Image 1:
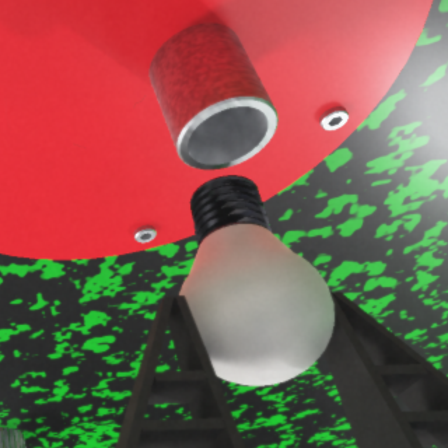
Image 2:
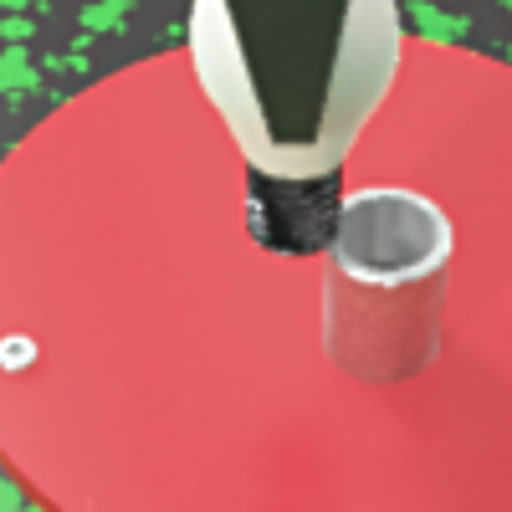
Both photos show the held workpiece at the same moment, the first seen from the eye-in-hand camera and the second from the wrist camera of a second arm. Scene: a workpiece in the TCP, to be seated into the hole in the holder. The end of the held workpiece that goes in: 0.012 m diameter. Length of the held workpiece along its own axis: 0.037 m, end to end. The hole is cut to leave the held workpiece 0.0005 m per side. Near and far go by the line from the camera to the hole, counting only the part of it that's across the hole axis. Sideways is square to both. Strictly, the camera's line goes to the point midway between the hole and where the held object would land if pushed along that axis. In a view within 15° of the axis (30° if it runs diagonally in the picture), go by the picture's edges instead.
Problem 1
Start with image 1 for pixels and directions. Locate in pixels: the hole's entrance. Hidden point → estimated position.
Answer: (227, 136)

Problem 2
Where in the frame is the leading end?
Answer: (223, 197)

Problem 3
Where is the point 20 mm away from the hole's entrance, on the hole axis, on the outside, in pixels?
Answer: (267, 226)

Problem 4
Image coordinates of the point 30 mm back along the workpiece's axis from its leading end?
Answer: (257, 335)

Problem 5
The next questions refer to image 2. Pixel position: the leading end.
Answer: (293, 230)

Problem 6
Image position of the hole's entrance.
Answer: (387, 232)

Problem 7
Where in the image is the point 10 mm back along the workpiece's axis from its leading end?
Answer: (294, 161)

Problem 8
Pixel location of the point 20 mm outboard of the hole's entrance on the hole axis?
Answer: (395, 107)

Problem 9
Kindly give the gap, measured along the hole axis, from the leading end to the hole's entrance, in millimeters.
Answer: 2.9 mm

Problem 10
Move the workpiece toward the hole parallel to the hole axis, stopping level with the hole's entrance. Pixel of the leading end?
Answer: (293, 247)

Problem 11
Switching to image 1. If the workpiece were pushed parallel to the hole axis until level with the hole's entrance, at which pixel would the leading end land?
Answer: (218, 185)

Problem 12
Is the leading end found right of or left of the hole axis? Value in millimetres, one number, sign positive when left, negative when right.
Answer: 4.3

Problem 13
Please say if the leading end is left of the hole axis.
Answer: yes

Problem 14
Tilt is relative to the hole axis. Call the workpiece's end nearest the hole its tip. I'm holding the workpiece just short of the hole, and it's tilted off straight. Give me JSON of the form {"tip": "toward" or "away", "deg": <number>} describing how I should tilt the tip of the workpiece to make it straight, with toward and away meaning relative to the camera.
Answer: {"tip": "toward", "deg": 5}

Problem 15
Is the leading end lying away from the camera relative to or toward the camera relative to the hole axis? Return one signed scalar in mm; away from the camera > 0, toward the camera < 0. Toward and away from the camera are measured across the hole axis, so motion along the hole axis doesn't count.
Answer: 11.3

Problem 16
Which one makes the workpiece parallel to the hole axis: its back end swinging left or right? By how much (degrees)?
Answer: right, 6 deg

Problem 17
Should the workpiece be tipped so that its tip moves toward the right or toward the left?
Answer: Its tip should move toward the left.
